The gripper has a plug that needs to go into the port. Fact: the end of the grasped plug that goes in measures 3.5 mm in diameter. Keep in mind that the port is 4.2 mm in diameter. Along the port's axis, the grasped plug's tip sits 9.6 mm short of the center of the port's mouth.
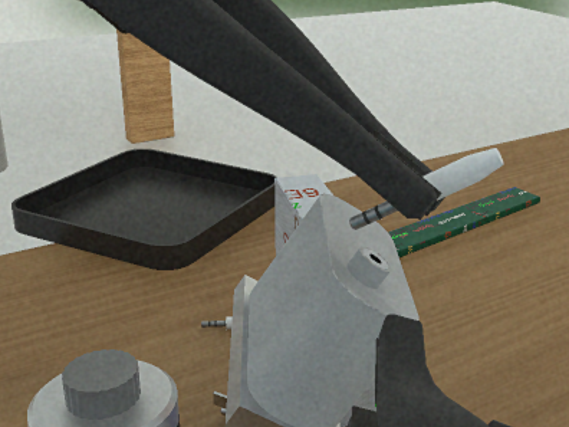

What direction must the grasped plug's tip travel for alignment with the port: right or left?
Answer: Right
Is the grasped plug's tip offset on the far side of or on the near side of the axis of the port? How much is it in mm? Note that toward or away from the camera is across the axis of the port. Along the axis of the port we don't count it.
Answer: Near side, 18.6 mm
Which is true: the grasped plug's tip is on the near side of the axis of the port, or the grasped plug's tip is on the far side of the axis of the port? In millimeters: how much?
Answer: Near side, 18.6 mm
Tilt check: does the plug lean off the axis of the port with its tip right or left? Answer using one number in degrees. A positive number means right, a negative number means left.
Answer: -27
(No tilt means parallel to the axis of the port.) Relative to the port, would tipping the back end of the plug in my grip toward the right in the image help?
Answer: No
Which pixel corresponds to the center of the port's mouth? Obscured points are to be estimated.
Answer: (375, 258)
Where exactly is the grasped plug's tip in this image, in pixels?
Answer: (351, 224)
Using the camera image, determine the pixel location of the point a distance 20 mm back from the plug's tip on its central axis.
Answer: (420, 192)
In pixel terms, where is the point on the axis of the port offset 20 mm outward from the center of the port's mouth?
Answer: (417, 204)
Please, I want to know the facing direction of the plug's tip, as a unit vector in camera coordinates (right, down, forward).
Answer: [-0.87, 0.40, 0.28]
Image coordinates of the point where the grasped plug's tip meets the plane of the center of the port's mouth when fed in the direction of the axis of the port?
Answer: (330, 253)
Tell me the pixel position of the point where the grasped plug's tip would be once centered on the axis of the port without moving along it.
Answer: (395, 232)
